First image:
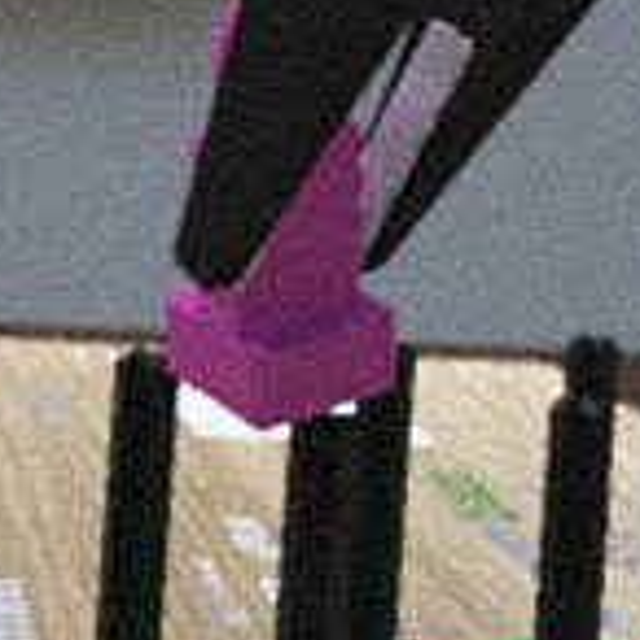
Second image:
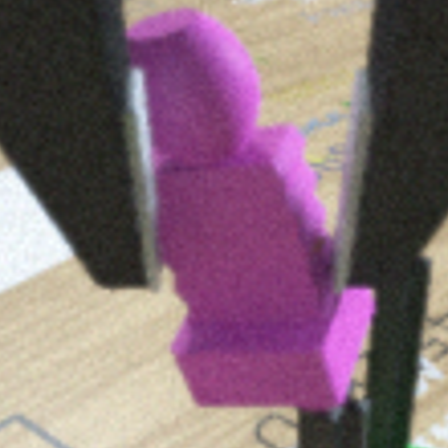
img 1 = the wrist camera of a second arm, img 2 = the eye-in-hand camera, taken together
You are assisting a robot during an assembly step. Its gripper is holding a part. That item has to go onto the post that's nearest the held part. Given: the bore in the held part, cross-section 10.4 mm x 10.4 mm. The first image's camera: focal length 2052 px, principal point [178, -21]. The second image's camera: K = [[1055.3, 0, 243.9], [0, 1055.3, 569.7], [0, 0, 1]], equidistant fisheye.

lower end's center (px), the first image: [279, 378]
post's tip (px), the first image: [327, 411]
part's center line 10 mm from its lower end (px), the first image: [279, 306]
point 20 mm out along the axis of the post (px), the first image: [338, 257]
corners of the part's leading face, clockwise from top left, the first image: [162, 369], [298, 327], [400, 387], [259, 436]
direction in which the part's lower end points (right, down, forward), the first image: [0.02, 0.96, 0.27]
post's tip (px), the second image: [334, 392]
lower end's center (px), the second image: [285, 353]
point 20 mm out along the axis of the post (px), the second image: [343, 268]
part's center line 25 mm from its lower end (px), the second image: [232, 208]
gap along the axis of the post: 4 mm
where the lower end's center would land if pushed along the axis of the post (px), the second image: [284, 379]
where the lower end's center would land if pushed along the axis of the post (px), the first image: [277, 413]
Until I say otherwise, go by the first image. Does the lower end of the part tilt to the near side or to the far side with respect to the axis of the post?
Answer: far side
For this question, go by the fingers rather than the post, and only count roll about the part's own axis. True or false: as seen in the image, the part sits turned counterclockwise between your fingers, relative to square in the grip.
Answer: False
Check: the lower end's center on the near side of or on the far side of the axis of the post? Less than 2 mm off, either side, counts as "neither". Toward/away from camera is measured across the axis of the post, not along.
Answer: near side
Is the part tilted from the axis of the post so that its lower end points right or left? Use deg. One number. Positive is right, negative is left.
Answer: 4.1
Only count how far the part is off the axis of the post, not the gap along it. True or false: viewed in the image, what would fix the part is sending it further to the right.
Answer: True
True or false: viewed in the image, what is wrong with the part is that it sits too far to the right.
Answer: False
